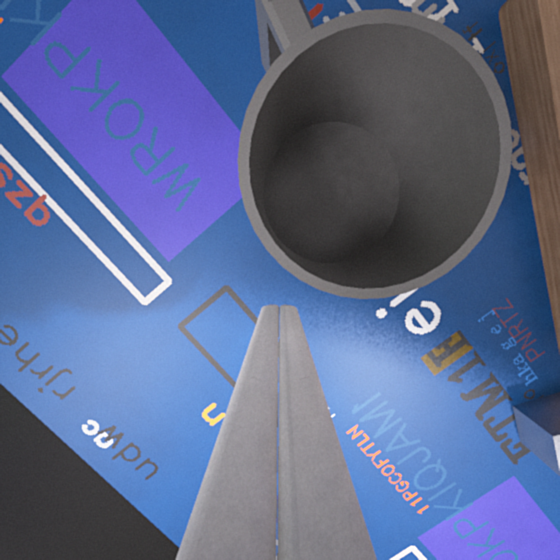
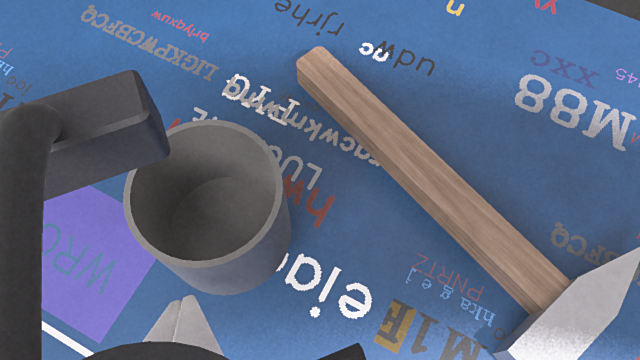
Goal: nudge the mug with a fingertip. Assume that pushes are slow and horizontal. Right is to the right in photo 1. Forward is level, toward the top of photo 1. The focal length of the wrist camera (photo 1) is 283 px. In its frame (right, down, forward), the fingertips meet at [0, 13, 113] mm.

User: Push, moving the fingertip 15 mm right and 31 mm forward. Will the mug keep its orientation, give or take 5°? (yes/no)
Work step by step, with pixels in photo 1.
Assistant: The push goes from [279, 313] to [318, 235].
In photo 1, it goes mostly up.
The center of mass is at [336, 176]. Projected to the push's height, it's at [352, 161].
The push's line passes through the center of mass.
Pushing up, through the center of mass, slides it with almost no turn.
Answer: yes
